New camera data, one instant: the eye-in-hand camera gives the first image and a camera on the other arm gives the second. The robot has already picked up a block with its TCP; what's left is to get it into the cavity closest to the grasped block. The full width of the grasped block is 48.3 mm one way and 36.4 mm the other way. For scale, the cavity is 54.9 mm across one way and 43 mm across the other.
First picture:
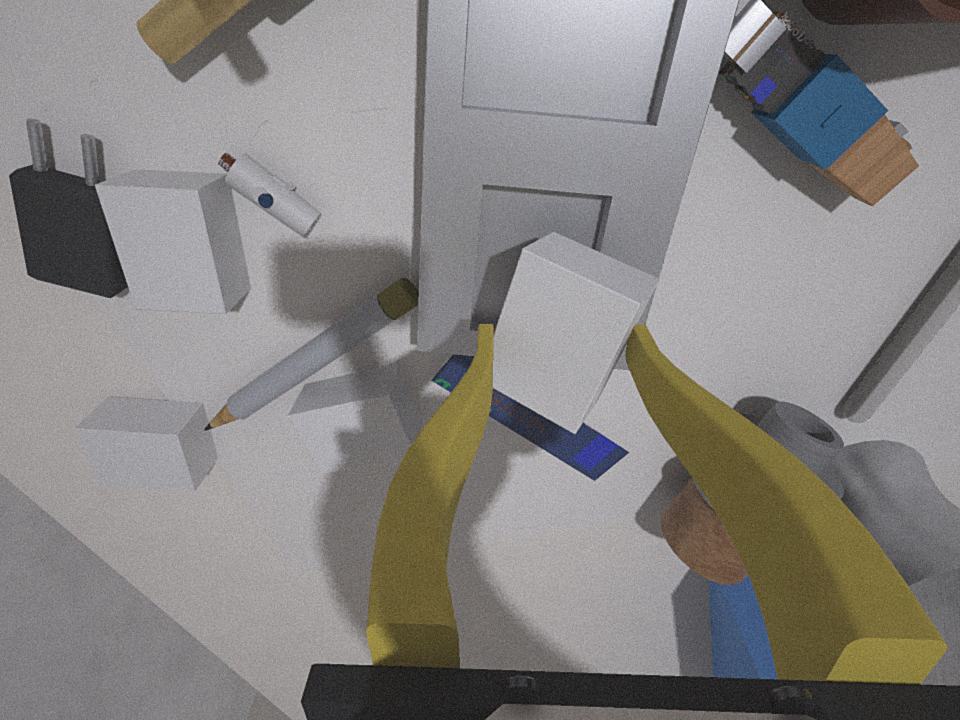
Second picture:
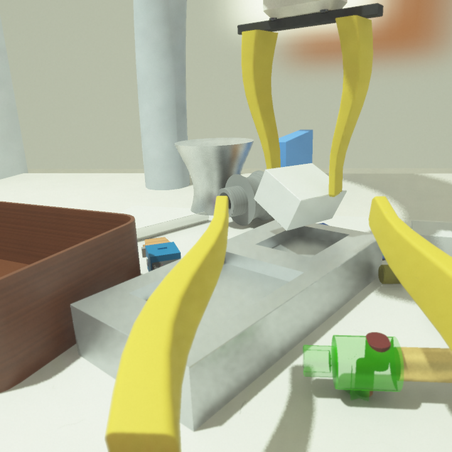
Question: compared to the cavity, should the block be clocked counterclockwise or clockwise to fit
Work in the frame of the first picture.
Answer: counterclockwise
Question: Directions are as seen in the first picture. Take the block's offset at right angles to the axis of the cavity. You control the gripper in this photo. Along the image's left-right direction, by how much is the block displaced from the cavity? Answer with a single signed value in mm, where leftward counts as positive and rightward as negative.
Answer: -10.2 mm
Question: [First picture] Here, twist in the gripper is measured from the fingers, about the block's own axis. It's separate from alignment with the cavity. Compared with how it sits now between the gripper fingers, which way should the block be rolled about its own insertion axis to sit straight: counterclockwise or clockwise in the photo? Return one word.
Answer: counterclockwise
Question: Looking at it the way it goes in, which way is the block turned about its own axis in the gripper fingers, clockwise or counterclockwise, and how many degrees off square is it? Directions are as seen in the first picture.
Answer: 18° clockwise
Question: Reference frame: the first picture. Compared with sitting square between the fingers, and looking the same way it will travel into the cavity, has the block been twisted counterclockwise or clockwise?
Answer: clockwise
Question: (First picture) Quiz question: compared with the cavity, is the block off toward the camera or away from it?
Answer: Away from it
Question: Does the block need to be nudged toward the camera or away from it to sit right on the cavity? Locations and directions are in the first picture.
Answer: Toward it
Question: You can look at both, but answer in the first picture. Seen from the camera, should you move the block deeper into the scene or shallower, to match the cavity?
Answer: Shallower
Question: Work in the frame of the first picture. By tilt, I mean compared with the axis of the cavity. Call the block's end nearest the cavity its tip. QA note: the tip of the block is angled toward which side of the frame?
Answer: Right
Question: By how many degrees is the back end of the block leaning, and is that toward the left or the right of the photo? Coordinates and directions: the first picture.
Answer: 24°, toward the left.
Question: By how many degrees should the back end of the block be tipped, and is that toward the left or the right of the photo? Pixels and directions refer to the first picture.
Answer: 24°, toward the right.
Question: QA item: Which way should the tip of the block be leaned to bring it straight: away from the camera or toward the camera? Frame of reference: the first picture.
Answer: The tip should be leaned 13° toward the camera.
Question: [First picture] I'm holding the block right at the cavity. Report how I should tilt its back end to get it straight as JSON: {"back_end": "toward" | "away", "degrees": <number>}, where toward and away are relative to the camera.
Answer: {"back_end": "away", "degrees": 13}
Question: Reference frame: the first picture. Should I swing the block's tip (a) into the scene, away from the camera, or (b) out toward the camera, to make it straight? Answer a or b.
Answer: b
